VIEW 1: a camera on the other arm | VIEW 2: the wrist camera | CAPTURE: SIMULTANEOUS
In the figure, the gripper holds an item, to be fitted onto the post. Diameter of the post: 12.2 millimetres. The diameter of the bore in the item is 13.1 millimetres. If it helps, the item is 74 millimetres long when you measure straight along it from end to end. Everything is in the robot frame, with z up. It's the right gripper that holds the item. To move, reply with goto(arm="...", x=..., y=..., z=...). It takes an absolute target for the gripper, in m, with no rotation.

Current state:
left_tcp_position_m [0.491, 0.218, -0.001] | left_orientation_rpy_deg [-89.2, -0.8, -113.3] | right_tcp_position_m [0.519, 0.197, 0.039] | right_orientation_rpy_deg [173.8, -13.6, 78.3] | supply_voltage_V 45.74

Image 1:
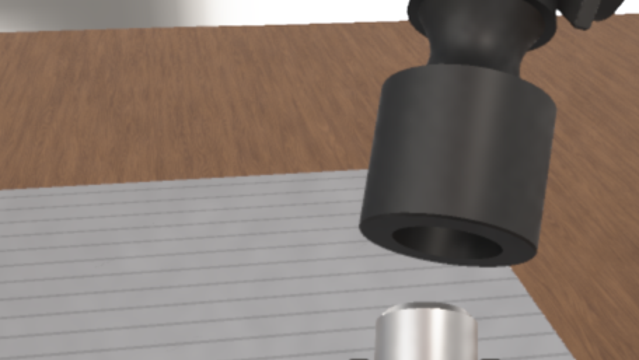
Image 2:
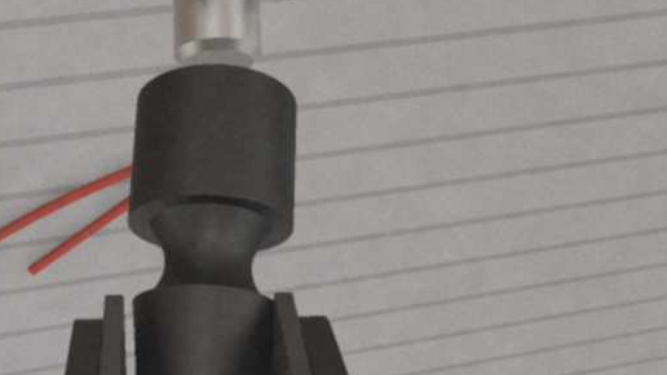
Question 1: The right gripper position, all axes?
[0.519, 0.197, 0.039]
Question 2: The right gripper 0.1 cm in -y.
goto(arm="right", x=0.519, y=0.196, z=0.039)
